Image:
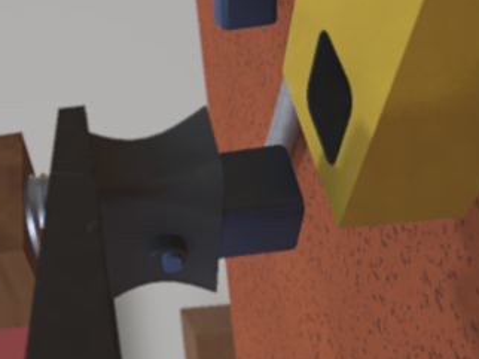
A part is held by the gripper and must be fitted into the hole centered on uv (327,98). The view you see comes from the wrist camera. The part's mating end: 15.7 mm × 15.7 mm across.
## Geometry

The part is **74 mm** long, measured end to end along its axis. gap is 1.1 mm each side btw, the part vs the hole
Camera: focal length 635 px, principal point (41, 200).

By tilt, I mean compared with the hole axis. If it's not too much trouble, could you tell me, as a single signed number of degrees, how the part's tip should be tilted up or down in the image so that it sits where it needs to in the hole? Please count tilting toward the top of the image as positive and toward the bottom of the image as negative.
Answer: -1.6°
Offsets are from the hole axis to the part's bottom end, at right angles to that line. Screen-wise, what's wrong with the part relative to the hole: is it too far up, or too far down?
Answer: It's too far down on the screen.
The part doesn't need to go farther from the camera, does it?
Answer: No, it doesn't.
